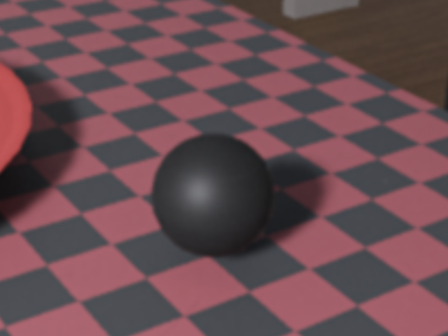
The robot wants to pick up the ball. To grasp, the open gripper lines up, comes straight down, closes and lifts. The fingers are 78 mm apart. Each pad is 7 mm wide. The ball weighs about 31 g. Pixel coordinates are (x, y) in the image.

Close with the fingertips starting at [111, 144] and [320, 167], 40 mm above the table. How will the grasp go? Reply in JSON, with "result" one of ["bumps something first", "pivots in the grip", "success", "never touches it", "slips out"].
{"result": "slips out"}
